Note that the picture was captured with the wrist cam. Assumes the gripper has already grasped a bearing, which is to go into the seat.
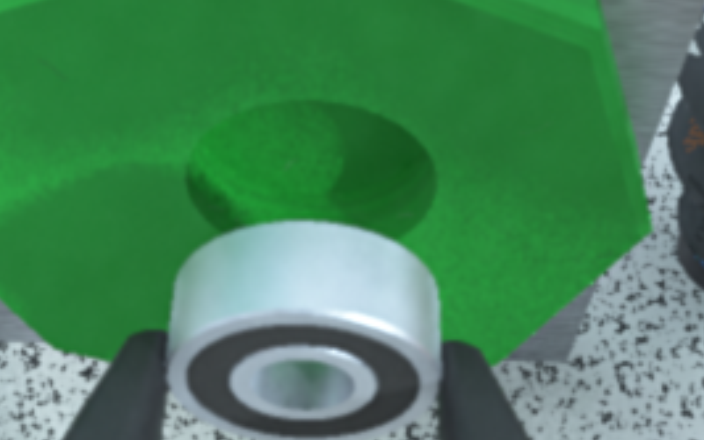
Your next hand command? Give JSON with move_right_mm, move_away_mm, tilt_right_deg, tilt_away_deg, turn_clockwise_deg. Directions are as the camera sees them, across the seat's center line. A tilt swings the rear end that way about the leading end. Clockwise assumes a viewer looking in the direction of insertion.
{"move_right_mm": 0.0, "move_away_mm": 0.0, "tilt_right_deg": 0, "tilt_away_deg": 0, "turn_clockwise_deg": 0}
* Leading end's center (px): (306, 300)
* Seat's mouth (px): (311, 186)
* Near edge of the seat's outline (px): (314, 100)
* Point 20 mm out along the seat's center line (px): (303, 361)
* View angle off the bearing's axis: 57.1°
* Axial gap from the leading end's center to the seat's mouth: 13 mm
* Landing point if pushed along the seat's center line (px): (311, 186)
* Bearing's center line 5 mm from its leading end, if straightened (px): (304, 347)
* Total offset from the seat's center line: 0 mm
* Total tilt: 0.0°
